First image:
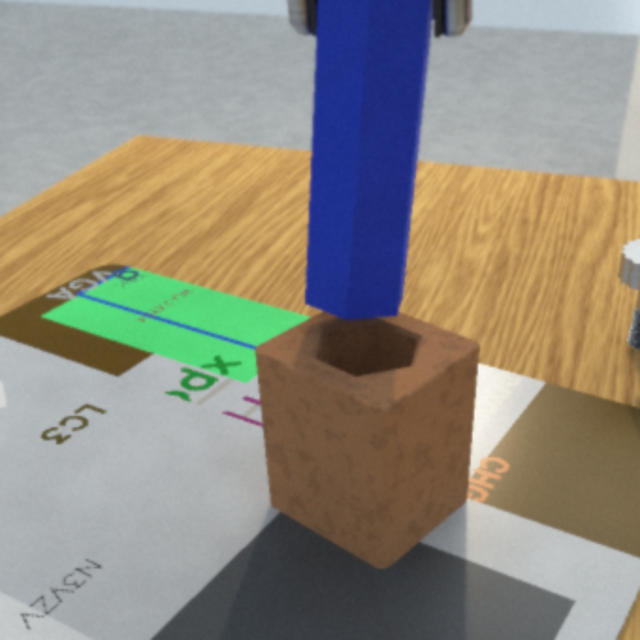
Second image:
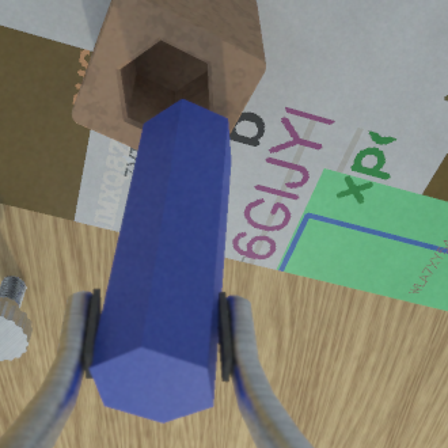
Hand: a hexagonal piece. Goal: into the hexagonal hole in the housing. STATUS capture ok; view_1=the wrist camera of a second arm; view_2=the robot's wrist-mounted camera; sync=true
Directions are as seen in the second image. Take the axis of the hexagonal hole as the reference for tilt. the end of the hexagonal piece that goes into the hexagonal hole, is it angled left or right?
right

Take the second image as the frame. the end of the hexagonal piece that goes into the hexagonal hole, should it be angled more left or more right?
left

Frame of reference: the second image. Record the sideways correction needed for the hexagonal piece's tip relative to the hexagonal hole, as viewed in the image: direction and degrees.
Left, 3°

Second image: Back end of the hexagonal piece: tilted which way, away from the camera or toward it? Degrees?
Away from the camera, 8°

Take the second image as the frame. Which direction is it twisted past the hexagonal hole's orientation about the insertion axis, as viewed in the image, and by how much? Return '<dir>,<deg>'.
counterclockwise,2

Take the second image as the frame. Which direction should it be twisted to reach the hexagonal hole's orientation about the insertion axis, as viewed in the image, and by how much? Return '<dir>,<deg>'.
clockwise,2

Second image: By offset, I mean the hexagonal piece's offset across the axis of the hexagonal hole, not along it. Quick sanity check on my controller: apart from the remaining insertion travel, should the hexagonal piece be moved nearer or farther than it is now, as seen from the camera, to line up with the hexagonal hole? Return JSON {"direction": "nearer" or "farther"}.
{"direction": "nearer"}

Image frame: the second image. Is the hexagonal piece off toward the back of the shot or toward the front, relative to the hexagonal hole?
Toward the back

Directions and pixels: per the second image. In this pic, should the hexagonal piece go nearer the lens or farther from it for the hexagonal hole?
Nearer

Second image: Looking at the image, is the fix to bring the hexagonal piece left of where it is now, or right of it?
The fix is to bring it left.
